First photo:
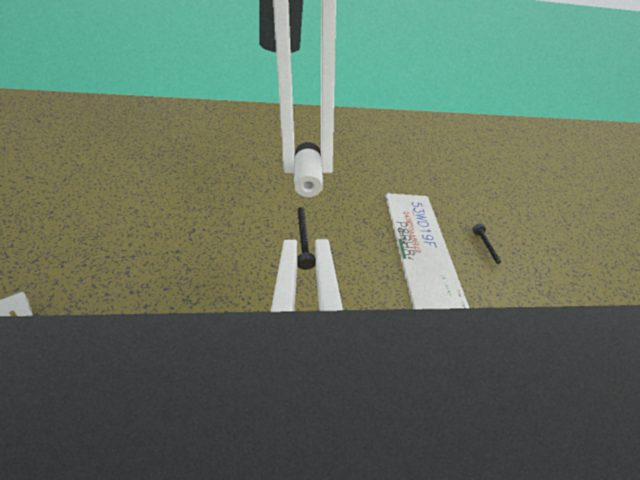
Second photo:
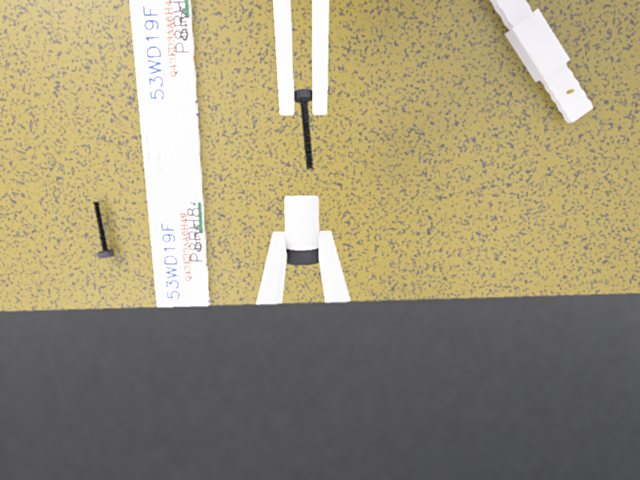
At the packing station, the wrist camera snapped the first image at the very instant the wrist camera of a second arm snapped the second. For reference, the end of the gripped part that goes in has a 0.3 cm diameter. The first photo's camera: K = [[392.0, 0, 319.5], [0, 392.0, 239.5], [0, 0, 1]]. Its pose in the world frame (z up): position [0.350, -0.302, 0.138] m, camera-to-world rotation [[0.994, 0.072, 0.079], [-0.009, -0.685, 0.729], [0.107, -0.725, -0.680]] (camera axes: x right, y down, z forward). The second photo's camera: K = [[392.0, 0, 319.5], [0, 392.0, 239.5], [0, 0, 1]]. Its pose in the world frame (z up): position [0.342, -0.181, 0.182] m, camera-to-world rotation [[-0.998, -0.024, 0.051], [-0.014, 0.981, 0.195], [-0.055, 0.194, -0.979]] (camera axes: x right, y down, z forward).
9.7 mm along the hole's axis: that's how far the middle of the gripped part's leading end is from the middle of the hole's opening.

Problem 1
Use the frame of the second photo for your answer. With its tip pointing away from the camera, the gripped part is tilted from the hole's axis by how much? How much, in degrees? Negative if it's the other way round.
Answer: -4

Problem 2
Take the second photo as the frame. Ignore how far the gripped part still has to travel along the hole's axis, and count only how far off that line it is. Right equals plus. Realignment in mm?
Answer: -3 mm

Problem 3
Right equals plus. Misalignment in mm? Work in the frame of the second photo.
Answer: 3 mm

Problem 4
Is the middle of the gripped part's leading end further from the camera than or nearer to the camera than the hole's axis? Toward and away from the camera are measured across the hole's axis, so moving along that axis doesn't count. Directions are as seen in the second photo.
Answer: Further

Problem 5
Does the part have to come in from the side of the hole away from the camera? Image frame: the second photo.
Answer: Yes

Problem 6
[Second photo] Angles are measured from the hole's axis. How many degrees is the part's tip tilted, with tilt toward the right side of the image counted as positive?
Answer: 4°

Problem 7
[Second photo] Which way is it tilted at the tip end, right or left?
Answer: right
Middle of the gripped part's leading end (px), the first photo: [300, 209]
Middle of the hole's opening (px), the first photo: [308, 186]
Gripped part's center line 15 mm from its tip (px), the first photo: [303, 237]
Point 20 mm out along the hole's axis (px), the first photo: [309, 220]
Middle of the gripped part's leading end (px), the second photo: [310, 169]
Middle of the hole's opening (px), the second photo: [301, 196]
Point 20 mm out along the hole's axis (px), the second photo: [300, 139]
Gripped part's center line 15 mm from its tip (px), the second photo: [306, 127]
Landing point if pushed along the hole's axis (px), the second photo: [310, 196]
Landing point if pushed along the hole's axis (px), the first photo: [300, 193]

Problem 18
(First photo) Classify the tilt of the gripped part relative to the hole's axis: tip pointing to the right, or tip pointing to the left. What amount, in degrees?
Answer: 4° left

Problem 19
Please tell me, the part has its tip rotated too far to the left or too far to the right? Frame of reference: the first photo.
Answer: Too far to the left.
